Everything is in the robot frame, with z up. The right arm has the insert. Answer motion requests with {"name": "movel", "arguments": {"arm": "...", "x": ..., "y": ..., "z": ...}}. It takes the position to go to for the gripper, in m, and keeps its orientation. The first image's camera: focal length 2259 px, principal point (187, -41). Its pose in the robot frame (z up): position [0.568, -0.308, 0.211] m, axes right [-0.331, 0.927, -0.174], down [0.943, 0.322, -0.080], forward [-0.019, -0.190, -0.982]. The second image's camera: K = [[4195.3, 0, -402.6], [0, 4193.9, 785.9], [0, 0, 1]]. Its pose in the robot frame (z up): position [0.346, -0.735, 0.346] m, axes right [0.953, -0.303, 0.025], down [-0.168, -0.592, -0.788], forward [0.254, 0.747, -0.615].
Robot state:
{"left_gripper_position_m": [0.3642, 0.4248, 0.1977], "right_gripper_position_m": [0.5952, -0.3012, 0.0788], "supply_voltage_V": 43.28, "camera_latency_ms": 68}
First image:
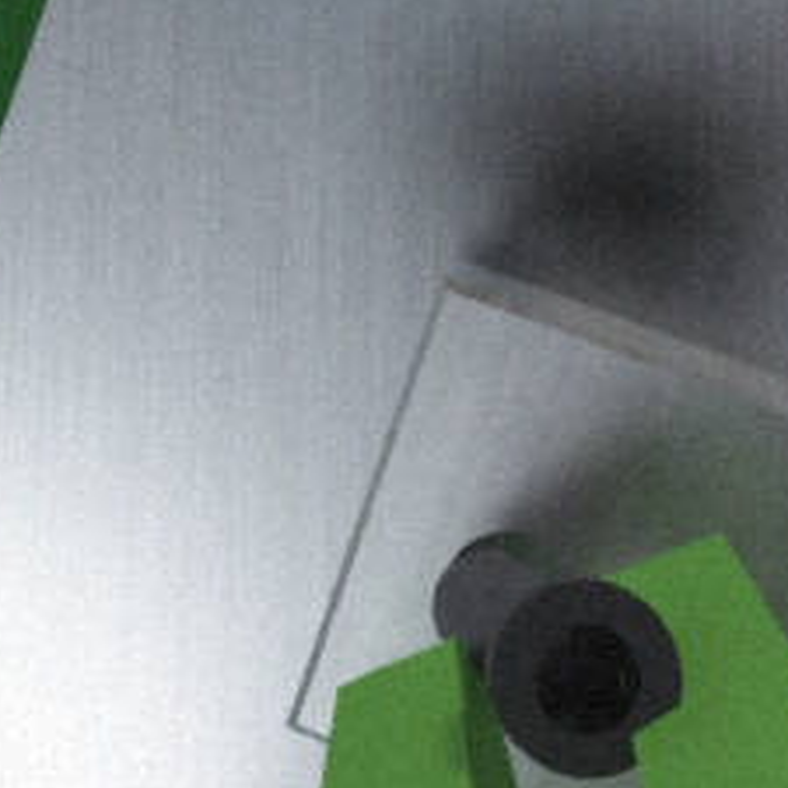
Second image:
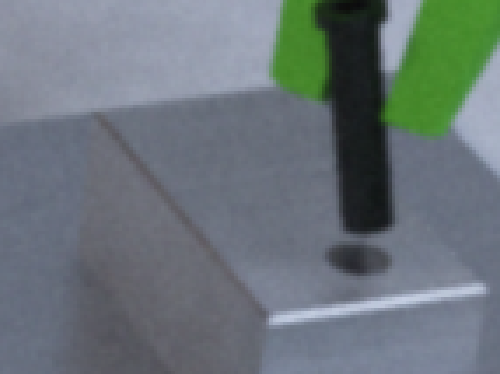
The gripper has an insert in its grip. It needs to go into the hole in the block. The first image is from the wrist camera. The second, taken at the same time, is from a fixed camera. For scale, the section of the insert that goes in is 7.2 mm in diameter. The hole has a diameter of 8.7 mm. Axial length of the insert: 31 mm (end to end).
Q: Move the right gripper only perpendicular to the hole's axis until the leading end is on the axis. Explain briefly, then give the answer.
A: Now at [0.5952, -0.3012, 0.0788]
Move by [0.0001, 0.0012, 0.0000]
x: 0.5952 + 0.0001 = 0.5953
y: -0.3012 + 0.0012 = -0.3000
z: 0.0788 + 0.0000 = 0.0788
So: {"name": "movel", "arguments": {"arm": "right", "x": 0.5953, "y": -0.3000, "z": 0.0788}}
